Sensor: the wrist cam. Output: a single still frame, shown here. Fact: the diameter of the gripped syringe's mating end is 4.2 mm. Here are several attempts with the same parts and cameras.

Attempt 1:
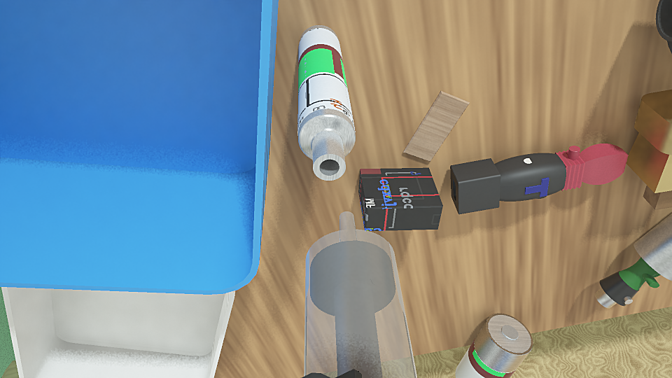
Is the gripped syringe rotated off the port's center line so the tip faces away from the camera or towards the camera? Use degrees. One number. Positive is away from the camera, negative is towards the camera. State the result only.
-1.2
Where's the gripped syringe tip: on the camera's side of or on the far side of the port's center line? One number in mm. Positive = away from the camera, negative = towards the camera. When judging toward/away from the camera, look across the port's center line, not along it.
-3
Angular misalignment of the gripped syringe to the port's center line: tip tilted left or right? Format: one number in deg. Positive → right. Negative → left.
+1.3
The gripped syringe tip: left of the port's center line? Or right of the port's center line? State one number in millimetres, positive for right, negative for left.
+3
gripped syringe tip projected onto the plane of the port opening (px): [339, 158]
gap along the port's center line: 24 mm

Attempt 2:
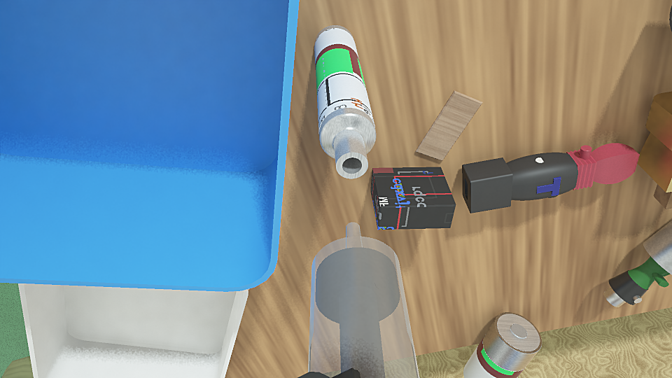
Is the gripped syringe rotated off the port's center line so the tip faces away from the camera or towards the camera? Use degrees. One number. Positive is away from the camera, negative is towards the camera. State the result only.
+2.8
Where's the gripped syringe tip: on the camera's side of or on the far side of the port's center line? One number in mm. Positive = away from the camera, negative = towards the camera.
0
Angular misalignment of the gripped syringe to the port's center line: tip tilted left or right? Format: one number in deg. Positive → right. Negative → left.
+2.1
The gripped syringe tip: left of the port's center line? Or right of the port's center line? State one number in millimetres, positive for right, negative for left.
-2
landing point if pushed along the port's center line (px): [344, 165]
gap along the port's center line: 26 mm
